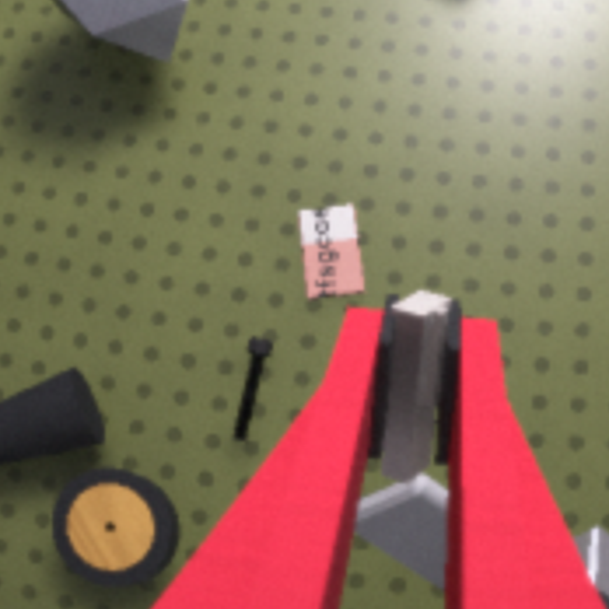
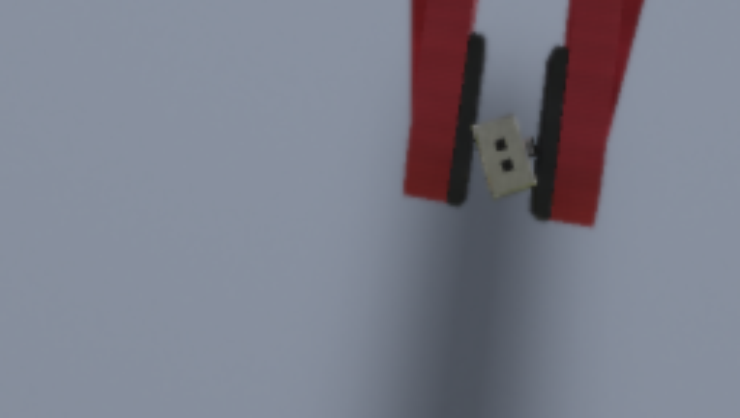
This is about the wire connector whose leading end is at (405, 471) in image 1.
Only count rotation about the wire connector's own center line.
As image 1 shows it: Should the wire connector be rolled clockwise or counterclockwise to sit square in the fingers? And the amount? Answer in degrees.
Counterclockwise, 26 degrees
